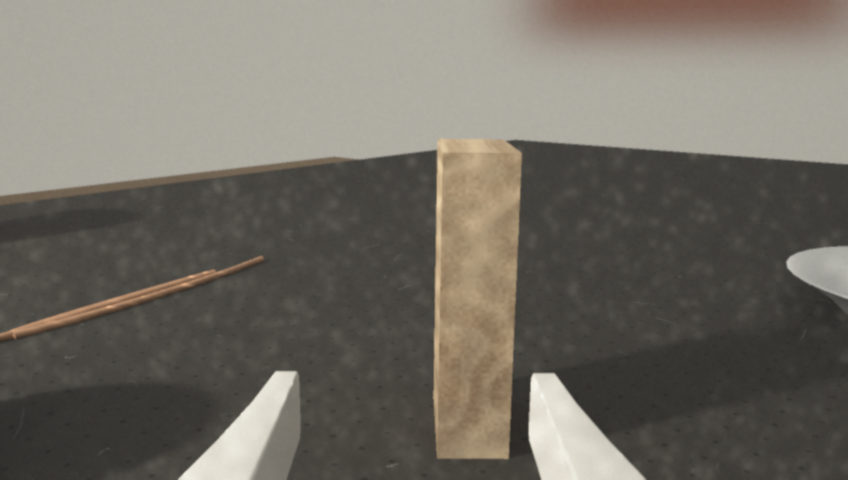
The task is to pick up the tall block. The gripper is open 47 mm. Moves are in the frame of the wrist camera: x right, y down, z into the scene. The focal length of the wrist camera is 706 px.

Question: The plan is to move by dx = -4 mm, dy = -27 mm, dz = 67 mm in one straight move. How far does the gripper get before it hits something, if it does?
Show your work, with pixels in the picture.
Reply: Path of the gripper's tip: (415, 403) to (403, 260)
Height above the table: 45 mm to 57 mm
After 58 mm, a finger hits the tall block at (488, 302).
Answer: About 58 mm

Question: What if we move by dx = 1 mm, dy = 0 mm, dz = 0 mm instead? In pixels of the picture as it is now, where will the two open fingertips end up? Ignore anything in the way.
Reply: (305, 403) and (536, 404)

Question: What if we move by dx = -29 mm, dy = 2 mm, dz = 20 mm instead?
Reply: (191, 393) and (394, 395)
